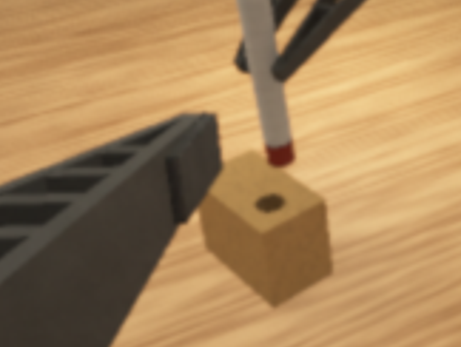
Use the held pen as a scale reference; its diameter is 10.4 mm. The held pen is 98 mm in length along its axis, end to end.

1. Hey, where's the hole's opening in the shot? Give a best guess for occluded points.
(270, 203)

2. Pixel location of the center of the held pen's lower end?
(281, 161)

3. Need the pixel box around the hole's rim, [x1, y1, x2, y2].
[254, 194, 286, 212]

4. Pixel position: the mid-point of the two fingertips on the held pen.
(258, 72)

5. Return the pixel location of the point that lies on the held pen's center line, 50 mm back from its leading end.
(258, 32)

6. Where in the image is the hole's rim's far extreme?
(269, 194)

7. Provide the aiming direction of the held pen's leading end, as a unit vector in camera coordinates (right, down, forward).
[0.05, 0.85, 0.53]

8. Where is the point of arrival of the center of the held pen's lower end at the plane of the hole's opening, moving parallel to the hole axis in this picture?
(284, 182)

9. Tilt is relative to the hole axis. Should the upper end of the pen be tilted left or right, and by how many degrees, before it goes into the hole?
Right, 1.9 degrees

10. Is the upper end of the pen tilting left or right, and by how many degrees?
Left, 1.9 degrees

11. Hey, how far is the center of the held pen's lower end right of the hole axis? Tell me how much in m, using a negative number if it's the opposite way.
0.006

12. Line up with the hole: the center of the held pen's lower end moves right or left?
left

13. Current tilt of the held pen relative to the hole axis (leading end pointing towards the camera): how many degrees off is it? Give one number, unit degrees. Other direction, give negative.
1.6

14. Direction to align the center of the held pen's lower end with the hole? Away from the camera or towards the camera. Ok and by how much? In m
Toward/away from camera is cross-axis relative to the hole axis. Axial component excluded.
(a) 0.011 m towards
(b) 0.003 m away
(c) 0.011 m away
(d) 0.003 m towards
a
